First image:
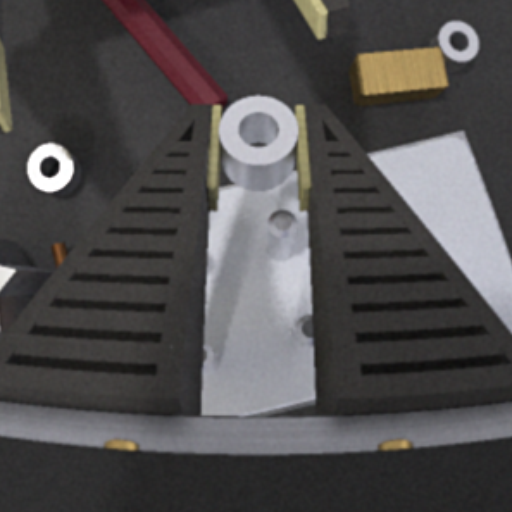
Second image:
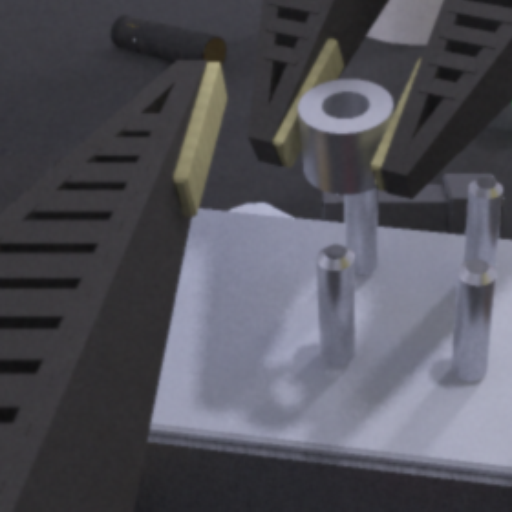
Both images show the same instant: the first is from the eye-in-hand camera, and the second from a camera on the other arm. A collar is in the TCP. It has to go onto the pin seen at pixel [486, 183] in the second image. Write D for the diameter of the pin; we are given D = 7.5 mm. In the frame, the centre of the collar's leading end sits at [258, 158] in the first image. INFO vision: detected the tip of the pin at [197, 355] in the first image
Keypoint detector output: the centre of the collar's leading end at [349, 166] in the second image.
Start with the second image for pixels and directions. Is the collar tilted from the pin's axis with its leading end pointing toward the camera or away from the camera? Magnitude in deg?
4 deg away
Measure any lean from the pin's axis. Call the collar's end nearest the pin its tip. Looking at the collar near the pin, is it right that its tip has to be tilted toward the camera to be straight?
Yes
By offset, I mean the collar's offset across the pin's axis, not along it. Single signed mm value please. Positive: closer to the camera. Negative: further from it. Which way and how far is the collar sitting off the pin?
32.9
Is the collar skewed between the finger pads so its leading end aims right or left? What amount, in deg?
0 deg
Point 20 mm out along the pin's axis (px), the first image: [188, 348]
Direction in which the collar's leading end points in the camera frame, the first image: [0.00, 0.51, 0.86]
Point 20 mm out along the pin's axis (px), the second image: [492, 104]
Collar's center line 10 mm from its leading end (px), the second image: [346, 119]
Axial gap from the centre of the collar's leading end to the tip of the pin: 25.8 mm
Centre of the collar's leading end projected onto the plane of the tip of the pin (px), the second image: [350, 281]
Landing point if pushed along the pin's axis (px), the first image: [258, 197]
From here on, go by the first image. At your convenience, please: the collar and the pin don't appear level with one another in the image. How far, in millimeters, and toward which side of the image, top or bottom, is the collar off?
Toward the top, 39.7 mm
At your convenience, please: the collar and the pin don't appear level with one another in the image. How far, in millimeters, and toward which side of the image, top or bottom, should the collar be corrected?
Toward the bottom, 39.7 mm
